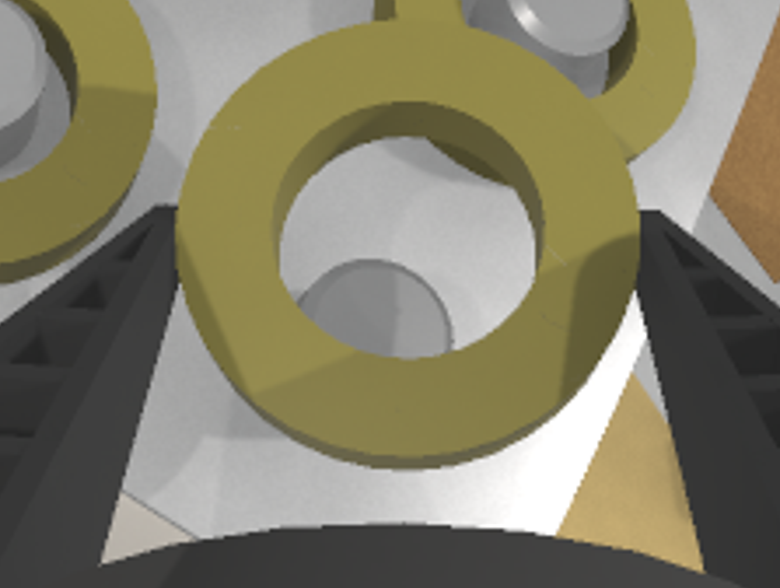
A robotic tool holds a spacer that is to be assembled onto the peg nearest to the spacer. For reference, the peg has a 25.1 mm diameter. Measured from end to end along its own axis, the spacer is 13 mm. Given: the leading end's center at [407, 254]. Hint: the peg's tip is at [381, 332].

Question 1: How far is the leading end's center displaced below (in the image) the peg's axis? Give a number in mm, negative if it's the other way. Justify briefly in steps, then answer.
Leading end at [407, 254], peg at [381, 332]
Gap along the axis ≈ 16.2 mm
Pushed straight on, it lands at [373, 286]
Its miss has a component of 45.2 px toward the top of the picture
Scale that way ≈ 6.25 px/mm
Offset = 45.2 / 6.25 = 7.2 mm
So: -7.2
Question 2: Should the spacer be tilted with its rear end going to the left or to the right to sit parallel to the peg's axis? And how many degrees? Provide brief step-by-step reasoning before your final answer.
Leading end at [407, 254]
10 mm back along its center line: [408, 232]
If it were straight, that would be at [431, 232]
The difference has a component of 22.5 px to the left
At about 7.01 px/mm, that's 22.5 / 7.01 = 3.2 mm
Its rear end leans asin(3.2 / 10) = 19° that way, so its leading end points to the right
So: right, 19 degrees
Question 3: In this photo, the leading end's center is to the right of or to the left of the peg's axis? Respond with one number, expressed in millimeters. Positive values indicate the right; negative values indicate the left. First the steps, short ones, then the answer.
Leading end at [407, 254], peg at [381, 332]
Gap along the axis ≈ 16.2 mm
Pushed straight on, it lands at [373, 286]
Its miss has a component of 7.8 px to the left
Scale that way ≈ 6.3 px/mm
Offset = 7.8 / 6.3 = 1.2 mm
So: -1.2
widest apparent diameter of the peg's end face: 138 px
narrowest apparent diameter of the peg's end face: 126 px
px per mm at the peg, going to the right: 6.3
